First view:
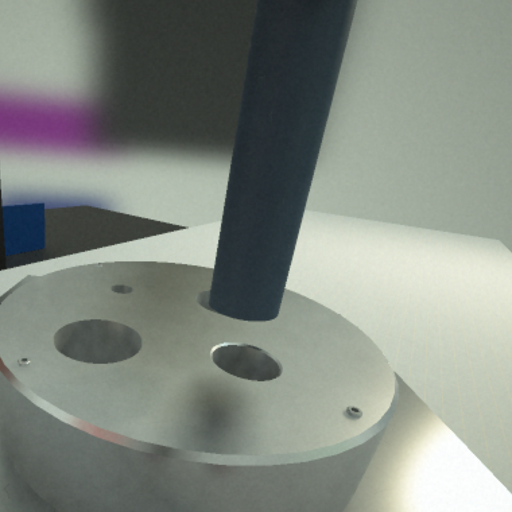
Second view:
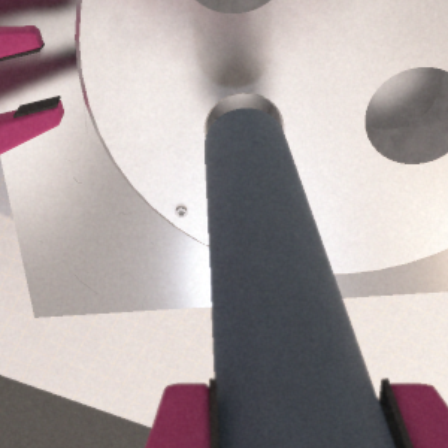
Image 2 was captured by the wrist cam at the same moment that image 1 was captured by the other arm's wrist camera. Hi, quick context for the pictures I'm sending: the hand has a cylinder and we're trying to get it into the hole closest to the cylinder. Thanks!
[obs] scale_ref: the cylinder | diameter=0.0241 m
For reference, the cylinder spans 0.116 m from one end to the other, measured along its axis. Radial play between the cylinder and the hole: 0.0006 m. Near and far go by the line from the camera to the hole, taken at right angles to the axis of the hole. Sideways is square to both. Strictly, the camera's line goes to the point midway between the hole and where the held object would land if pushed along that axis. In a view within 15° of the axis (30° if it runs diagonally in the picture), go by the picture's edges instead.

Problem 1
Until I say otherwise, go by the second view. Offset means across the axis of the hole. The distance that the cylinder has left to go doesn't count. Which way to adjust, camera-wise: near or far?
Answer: Far.
